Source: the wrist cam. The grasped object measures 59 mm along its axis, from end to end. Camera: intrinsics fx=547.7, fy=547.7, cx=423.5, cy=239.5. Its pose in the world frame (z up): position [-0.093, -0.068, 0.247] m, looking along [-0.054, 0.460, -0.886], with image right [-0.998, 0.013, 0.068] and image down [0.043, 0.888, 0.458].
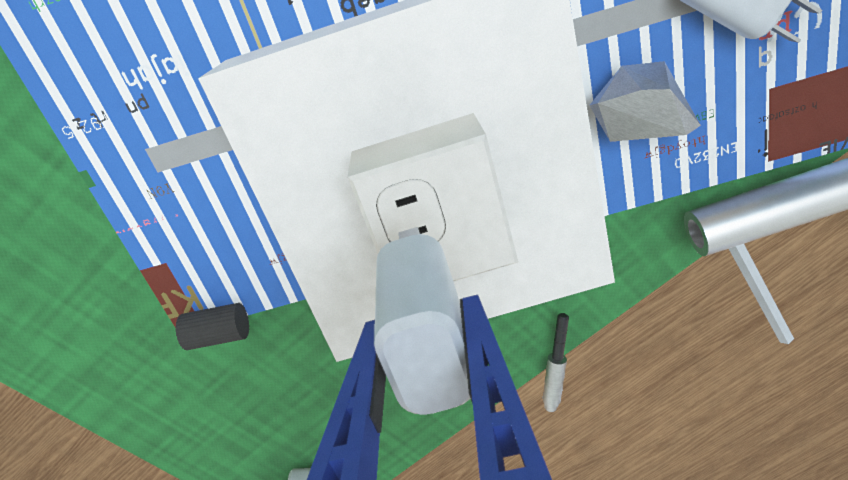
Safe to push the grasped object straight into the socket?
Yes. It's lined up and straight, so guide it straight in.
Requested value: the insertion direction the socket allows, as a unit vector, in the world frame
[0.00, 0.00, -1.00]
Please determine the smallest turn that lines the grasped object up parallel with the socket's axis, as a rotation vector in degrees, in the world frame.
[0, 0, 0]
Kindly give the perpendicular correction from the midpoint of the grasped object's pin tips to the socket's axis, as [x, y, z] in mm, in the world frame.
[-0.1, -0.5, 0.0]
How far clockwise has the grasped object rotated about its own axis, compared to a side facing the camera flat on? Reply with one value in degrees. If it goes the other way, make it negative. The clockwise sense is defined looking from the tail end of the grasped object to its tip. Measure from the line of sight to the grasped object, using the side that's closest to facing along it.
-12
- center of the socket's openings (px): (411, 216)
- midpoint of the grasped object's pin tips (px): (414, 247)
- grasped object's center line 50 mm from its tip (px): (424, 345)
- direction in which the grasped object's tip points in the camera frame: [-0.06, -0.46, 0.89]
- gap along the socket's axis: 23 mm
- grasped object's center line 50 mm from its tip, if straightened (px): (425, 345)
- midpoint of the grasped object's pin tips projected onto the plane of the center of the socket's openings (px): (411, 217)
